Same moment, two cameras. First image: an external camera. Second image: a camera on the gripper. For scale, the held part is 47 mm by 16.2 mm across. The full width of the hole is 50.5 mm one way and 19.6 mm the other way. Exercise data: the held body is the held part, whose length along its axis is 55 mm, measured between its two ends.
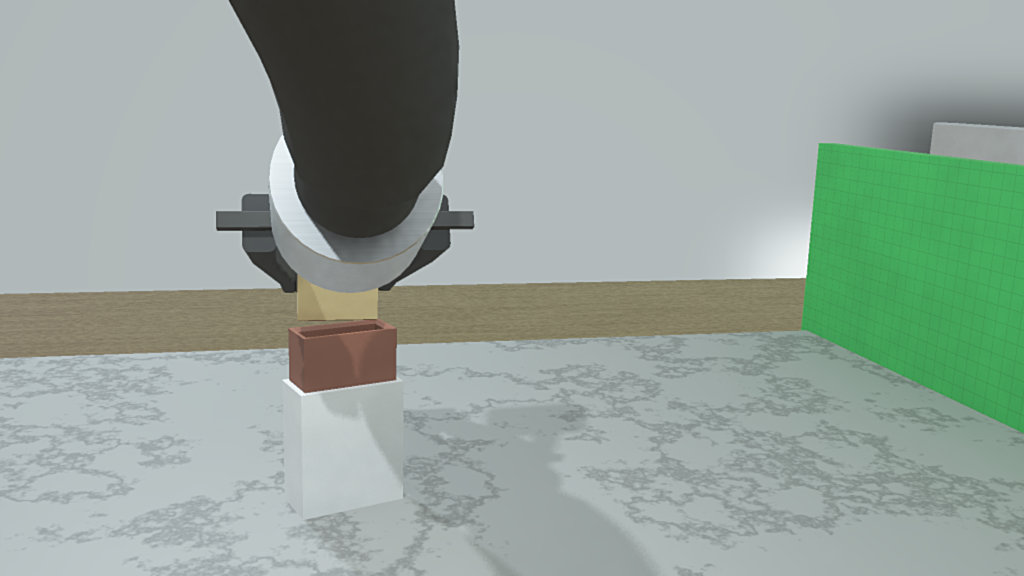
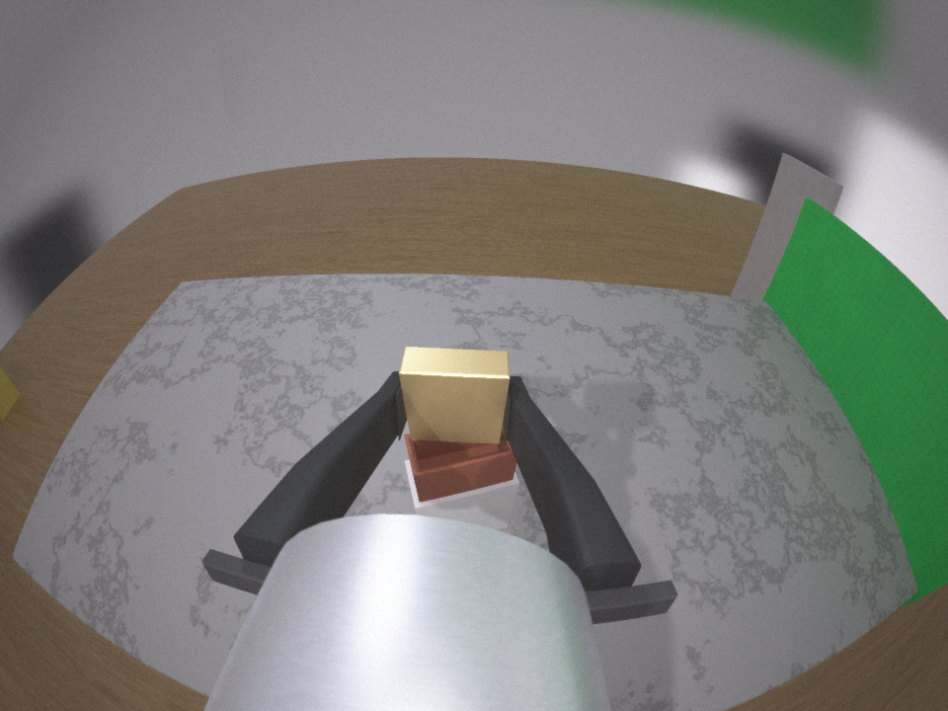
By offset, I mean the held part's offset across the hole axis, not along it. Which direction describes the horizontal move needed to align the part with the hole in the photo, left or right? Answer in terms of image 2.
Right
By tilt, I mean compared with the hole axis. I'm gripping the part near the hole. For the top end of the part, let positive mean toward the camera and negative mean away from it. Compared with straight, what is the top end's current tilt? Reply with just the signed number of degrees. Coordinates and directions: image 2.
2
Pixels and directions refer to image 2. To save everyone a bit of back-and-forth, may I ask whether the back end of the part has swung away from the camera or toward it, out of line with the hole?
Toward
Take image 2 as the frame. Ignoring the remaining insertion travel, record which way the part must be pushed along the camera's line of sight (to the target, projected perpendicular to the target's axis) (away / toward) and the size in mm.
Toward, 5.3 mm
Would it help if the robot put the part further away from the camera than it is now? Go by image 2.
No
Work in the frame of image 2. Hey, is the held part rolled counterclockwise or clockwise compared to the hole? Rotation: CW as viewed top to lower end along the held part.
Clockwise
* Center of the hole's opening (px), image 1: x=342, y=328
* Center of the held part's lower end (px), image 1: x=337, y=317
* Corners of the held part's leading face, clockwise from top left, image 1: x=298, y=314, x=373, y=313, x=376, y=319, x=298, y=321
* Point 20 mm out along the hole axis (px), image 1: x=342, y=295
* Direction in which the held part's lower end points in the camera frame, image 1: [-0.05, 0.97, 0.24]
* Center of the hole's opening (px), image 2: x=460, y=443
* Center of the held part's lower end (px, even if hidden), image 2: x=455, y=430
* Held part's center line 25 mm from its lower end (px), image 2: x=455, y=402
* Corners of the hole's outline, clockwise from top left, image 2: x=412, y=438, x=498, y=420, x=510, y=447, x=419, y=468
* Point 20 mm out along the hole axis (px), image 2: x=460, y=422
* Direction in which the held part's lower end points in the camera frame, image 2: [-0.03, 0.70, 0.71]
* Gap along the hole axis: 5.7 mm
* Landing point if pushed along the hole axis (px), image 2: x=455, y=435
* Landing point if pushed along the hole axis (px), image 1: x=337, y=326
